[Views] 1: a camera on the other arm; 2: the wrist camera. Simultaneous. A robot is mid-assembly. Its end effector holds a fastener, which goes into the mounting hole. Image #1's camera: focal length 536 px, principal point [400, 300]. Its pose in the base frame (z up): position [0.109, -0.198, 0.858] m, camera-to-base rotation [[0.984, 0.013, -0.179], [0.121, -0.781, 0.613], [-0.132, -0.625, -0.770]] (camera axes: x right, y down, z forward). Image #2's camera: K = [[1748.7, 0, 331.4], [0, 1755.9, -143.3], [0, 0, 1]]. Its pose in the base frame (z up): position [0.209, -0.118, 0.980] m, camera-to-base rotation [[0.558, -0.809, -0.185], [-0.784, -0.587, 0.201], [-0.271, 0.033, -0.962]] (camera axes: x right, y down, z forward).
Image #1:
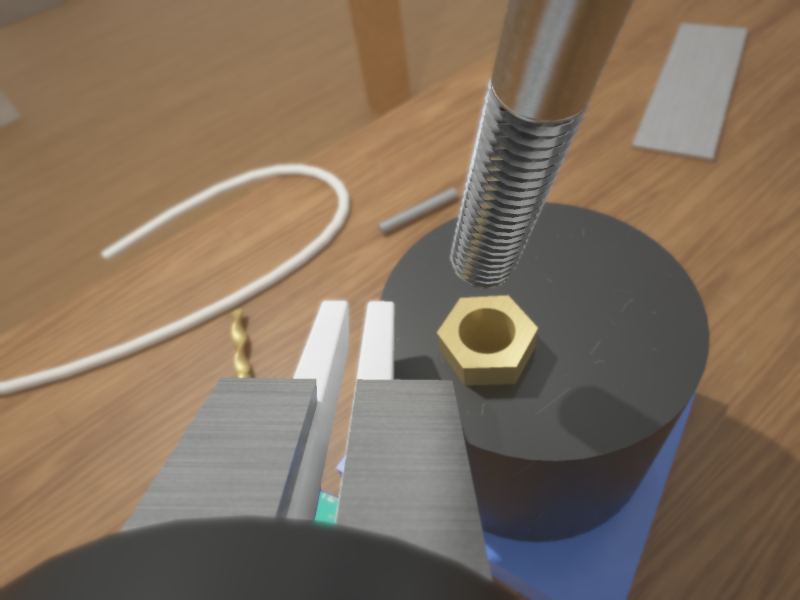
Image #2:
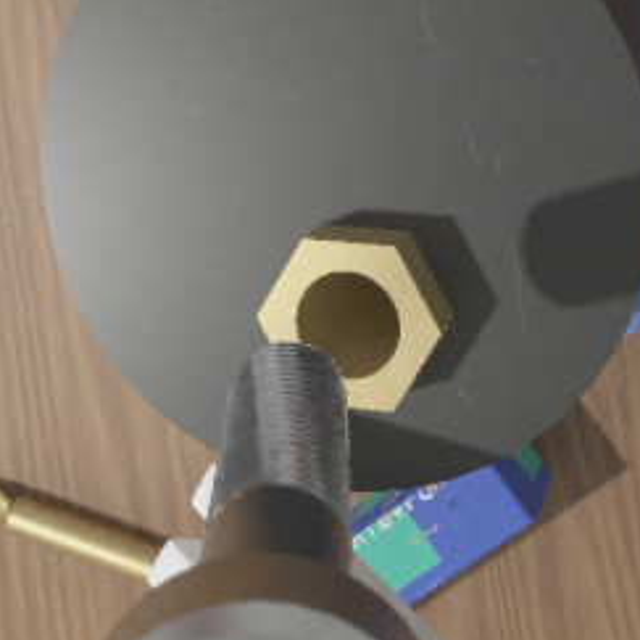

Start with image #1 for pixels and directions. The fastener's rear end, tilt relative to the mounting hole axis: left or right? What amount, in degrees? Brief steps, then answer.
Tip at [482, 261]
50 mm back along its center line: [535, 102]
If it were straight, that would be at [478, 62]
The difference has a component of 54.9 px right
At about 6.18 px/mm, that's 54.9 / 6.18 = 8.9 mm
Its rear end leans asin(8.9 / 50) = 10° that way, so its tip points left
Final answer: right, 10°
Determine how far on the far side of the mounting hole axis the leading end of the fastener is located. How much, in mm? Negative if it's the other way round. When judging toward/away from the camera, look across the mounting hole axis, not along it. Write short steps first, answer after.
Image #1: tip at [482, 261], mounting hole at [486, 330]
Image #2: tip at [288, 397], mounting hole at [347, 325]
Let g be the gap along the axis, d the offset away from image #1's camera, and s the offset to the right in image #1
s ≈ -0.9 mm
In image #1 it looks 16.8 mm out along the axis: 0.58 g + 0.81 d = 16.8
In image #2 it looks 0.7 mm across the axis (right is positive): -0.99 d - 0.13 s = 0.7
Solving: g = 29.8 mm, d = -0.6 mm
Final answer: -0.6
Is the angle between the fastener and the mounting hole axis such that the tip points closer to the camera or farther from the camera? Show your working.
If it were straight, the fastener would be seen about 43° from end-on
It's seen about 32° from end-on
Its rear end leans 43 - 32 = 11° closer to the camera, so its tip points farther from the camera
Final answer: farther
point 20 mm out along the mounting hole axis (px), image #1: [486, 285]
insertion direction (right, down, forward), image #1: [0.13, 0.62, 0.77]
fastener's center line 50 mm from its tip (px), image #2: [277, 546]
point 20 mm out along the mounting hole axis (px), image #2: [309, 367]
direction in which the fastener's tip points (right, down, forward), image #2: [0.00, 0.00, 1.00]
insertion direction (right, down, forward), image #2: [0.27, -0.03, 0.96]
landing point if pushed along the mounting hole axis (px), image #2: [347, 332]
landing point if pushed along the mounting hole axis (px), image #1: [483, 332]
